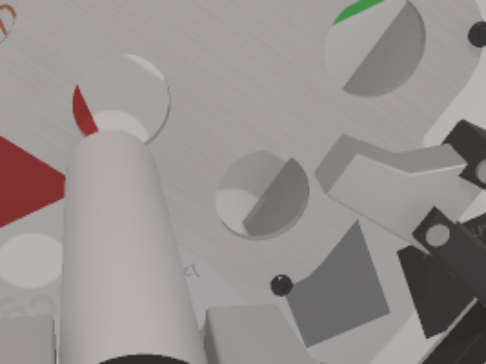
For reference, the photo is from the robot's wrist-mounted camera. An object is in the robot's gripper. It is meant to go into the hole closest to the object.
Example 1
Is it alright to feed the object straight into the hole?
Not yet. Shift the object 4.1 mm right and 9.2 mm up in the image. Then slide it straight in.
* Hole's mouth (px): (121, 104)
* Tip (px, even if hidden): (110, 174)
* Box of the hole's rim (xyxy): [72, 54, 170, 153]
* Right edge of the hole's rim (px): (170, 104)
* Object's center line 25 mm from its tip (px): (114, 208)
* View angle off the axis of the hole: 14 degrees

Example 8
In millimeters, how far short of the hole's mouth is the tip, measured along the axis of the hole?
Unclear when looking along the axis: about 12 to 38 mm. A side view would settle it.
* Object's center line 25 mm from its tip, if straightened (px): (118, 210)
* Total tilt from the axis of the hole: 2 degrees
